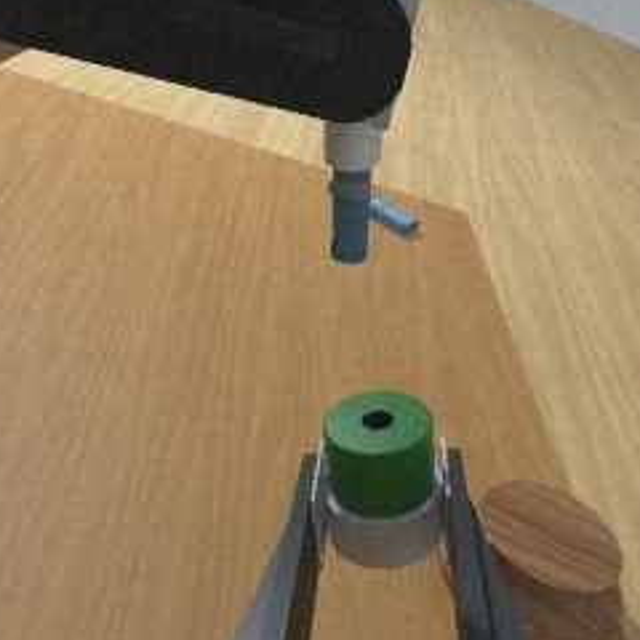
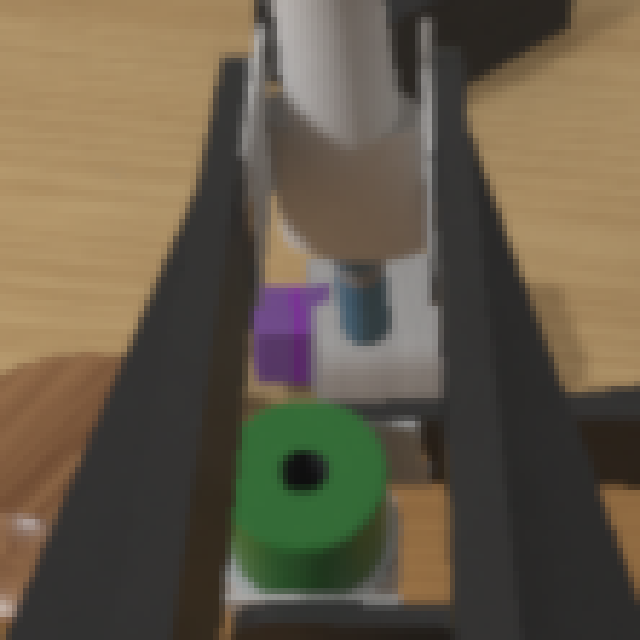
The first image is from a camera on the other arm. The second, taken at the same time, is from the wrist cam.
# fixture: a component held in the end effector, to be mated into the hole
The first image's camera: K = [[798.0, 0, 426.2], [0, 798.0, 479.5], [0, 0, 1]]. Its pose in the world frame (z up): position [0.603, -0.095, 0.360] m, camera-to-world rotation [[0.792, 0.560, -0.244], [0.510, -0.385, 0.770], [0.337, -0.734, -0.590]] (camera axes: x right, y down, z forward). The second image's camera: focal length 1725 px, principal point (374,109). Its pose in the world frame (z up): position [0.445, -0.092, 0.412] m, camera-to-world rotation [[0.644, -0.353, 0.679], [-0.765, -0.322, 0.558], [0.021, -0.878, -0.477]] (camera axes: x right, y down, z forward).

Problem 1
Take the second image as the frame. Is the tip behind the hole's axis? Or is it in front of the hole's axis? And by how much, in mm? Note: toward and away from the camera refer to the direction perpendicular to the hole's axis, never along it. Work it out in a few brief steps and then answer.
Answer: The second image: tip at (367,327), hole at (303,471)
The first image: tip at (349,257), hole at (377,420)
Let g be the gap along the axis, d the offset away from the second image's camera, and s the offset to the right in the second image
s ≈ 7.3 mm
In the second image it looks 13.1 mm out along the axis: 0.48 g + 0.88 d - 0.03 s = 13.1
In the first image it looks 22.5 mm out along the axis: 0.81 g + 0.05 d - 0.58 s = 22.5
Solving: g = 33.2 mm, d = -3.0 mm
So: in front, 3.0 mm
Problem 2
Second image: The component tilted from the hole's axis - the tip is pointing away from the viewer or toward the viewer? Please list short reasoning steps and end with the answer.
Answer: If it were straight, the component would be seen about 33° from end-on
It's seen about 41° from end-on
Its back end leans 41 - 33 = 8° away from the viewer, so its tip points toward the viewer
So: toward
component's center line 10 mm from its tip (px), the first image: (351,182)
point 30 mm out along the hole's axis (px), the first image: (363,253)
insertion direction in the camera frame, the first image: [0.03, 0.77, 0.64]
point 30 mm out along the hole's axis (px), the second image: (292,324)
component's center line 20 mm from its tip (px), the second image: (350,180)
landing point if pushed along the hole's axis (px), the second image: (369,489)
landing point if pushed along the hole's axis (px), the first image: (367,447)
